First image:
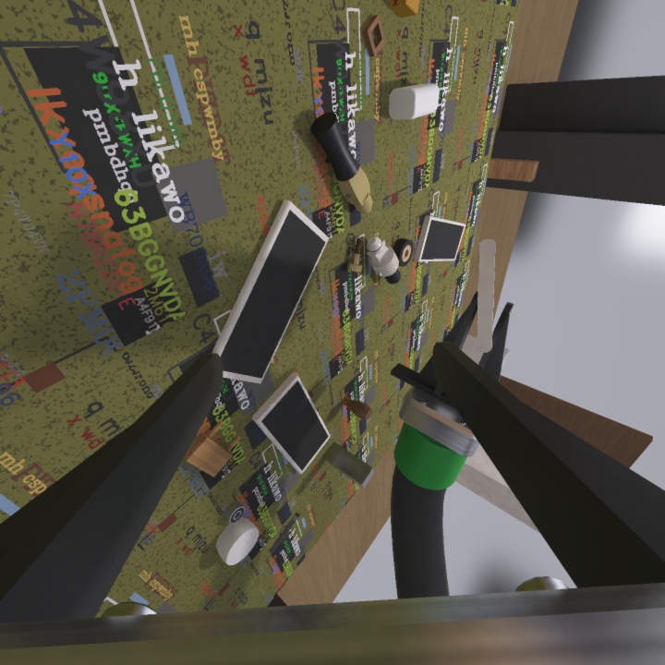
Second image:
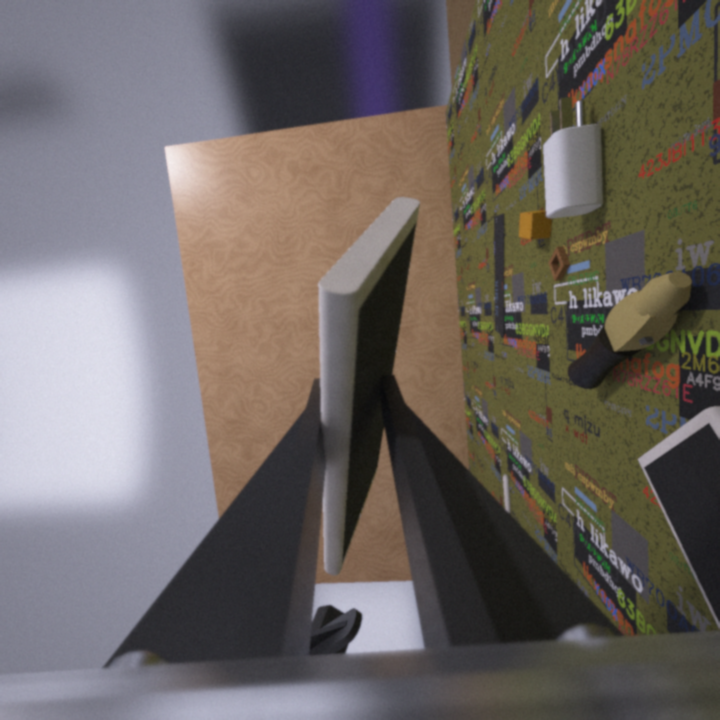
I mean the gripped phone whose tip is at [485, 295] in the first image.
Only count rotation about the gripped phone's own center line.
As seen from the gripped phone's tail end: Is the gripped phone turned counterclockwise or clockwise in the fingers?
clockwise
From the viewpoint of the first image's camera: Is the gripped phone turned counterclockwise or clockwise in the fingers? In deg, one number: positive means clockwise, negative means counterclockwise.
-22
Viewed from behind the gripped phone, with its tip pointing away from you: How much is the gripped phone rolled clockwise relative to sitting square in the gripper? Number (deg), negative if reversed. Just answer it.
22
